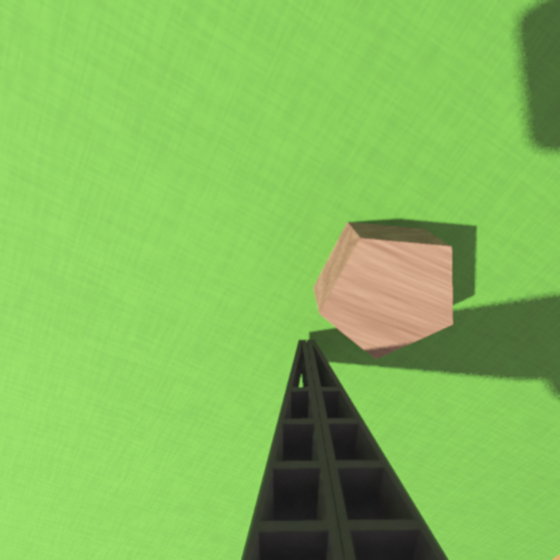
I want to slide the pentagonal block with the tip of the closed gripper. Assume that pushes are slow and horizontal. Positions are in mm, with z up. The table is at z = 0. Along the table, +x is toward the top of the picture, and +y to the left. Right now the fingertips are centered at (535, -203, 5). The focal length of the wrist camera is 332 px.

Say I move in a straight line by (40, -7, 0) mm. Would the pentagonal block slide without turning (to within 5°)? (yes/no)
no
